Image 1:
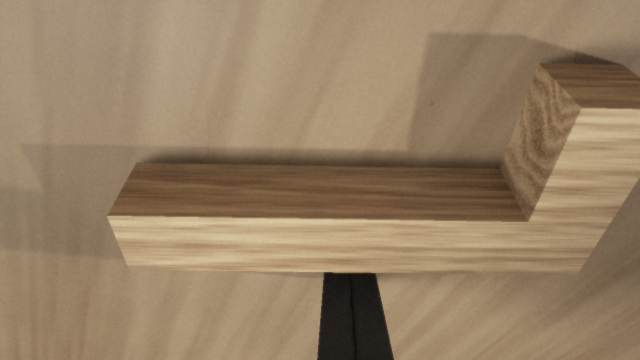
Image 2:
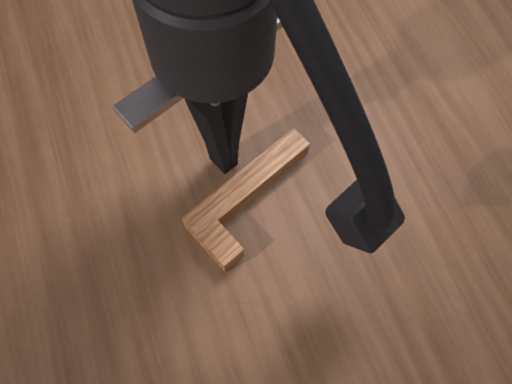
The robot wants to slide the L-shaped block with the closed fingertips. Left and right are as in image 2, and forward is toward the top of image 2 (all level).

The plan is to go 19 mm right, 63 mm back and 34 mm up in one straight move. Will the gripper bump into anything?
Yes
